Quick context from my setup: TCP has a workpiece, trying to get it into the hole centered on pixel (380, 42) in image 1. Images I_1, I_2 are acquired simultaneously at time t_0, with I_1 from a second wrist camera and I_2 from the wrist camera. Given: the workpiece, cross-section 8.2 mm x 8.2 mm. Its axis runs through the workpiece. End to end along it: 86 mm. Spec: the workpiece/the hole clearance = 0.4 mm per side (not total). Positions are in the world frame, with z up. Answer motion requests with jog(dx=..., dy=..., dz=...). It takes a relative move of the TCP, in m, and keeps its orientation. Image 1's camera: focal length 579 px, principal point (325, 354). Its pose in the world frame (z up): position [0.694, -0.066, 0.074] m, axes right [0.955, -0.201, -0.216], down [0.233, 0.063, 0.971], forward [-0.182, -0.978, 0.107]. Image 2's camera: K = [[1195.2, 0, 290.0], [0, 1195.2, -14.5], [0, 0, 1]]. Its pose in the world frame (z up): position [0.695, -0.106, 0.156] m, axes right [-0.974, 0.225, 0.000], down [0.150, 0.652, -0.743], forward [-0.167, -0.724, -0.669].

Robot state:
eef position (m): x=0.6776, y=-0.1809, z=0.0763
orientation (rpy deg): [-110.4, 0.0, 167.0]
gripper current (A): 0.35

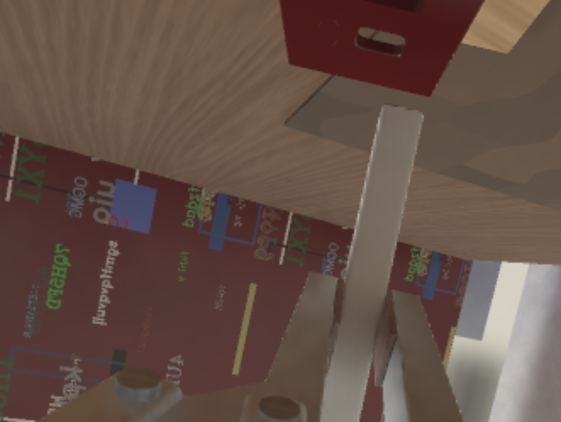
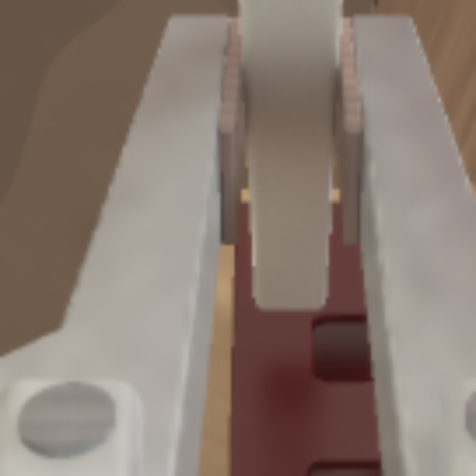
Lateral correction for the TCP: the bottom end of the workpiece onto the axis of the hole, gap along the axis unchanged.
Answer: jog(dx=-0.0066, dy=0.0034, dz=0.0000)
